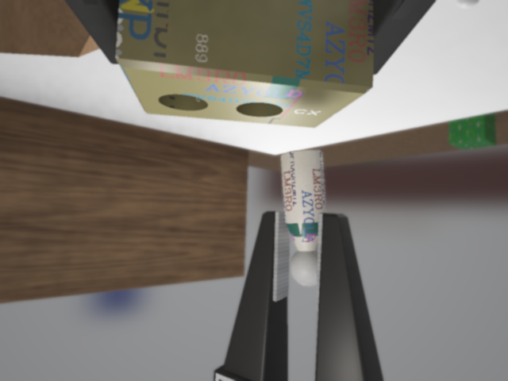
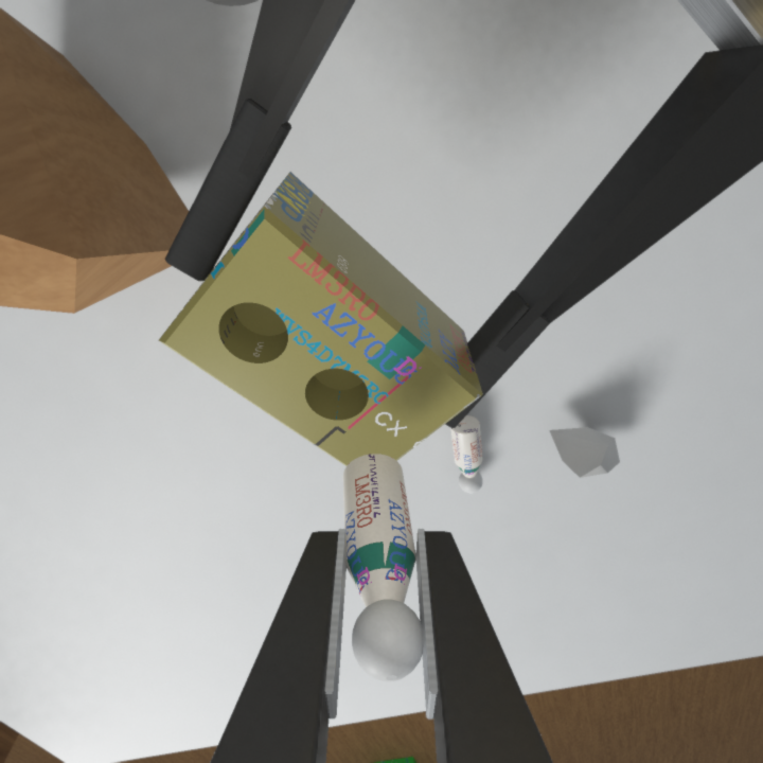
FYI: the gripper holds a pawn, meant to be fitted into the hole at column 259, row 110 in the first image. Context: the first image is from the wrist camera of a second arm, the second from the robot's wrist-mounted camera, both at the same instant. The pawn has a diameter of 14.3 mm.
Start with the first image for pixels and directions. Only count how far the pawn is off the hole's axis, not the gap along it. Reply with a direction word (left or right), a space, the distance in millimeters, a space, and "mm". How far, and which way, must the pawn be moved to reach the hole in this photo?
left 15 mm
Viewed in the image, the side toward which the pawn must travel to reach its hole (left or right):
Left
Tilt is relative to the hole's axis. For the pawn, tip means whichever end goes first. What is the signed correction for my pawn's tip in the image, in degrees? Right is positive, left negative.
5°
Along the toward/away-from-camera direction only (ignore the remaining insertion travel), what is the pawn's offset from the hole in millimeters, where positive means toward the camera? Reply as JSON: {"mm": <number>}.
{"mm": -8}
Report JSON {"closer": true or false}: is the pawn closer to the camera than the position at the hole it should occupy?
{"closer": false}
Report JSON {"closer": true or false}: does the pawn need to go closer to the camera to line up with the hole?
{"closer": true}
